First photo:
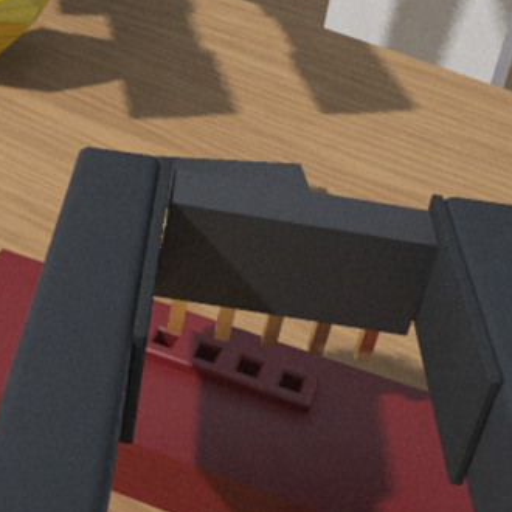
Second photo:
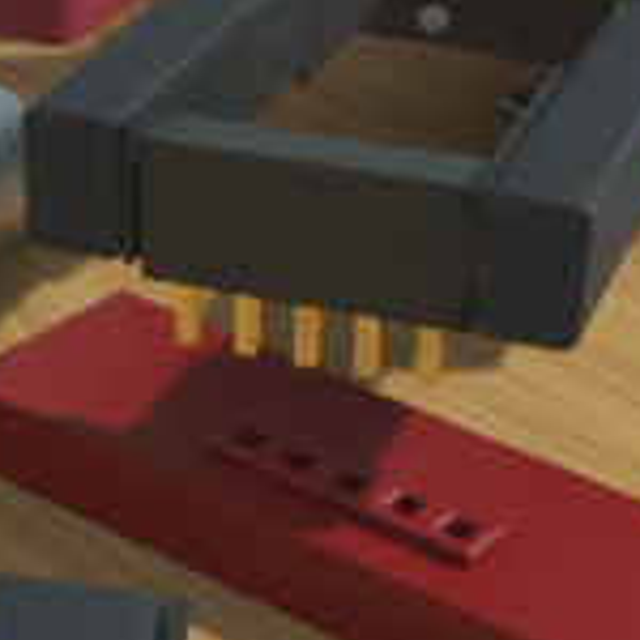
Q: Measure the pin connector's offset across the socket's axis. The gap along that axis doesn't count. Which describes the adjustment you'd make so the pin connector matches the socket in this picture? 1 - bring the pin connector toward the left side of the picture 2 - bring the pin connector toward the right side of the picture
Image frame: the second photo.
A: 2
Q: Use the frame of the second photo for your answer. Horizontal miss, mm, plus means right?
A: -7 mm
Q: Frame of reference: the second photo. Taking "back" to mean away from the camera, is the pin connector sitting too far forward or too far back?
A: too far back
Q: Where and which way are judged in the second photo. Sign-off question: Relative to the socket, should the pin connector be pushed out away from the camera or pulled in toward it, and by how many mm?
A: In toward the camera, 10 mm
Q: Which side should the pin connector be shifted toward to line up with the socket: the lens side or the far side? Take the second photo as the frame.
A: the lens side
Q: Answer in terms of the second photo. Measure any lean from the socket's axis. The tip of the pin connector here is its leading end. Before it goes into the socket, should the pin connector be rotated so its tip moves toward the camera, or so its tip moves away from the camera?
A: It should be rotated so its tip moves away from the camera.
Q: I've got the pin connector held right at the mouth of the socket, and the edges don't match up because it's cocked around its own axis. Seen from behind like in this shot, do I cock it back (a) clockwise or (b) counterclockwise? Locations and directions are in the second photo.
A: a
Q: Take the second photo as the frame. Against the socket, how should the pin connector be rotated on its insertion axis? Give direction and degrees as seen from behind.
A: Clockwise 17°
